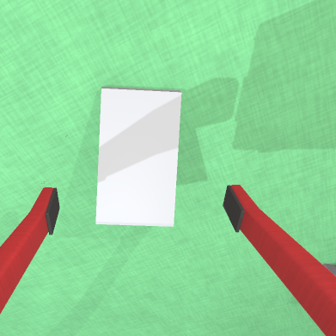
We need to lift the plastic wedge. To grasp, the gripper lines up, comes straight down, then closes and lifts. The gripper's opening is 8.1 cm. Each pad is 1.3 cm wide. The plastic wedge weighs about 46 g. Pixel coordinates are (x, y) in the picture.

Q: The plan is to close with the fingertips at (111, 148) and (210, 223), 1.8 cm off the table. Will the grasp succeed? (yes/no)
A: no
